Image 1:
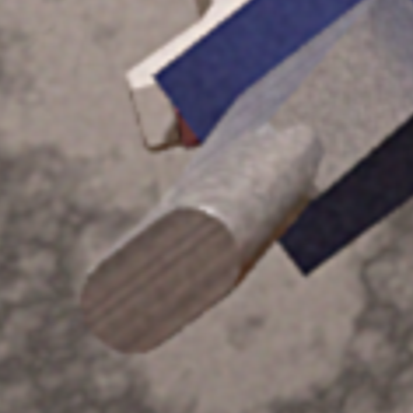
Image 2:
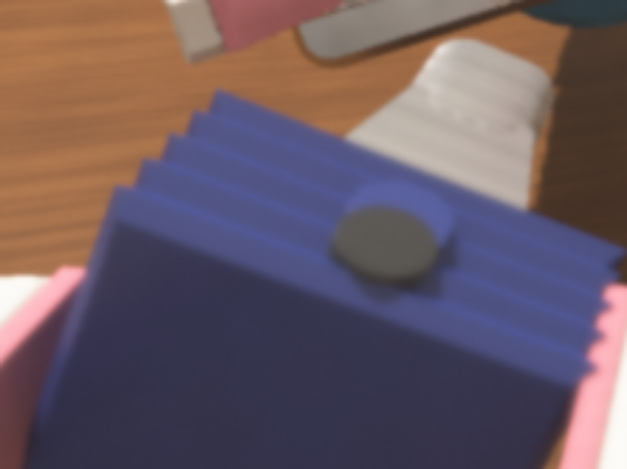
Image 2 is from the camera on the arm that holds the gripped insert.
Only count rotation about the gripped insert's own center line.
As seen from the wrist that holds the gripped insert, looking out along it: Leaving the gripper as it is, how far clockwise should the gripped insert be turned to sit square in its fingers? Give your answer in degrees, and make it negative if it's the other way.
-23

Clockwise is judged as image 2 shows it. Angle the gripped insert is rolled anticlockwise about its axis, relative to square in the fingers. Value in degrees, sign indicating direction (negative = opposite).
-23

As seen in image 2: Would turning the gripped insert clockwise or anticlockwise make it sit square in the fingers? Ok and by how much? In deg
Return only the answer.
Anticlockwise, 23°

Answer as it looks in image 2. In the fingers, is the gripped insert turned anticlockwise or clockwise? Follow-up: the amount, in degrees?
Clockwise, 23°
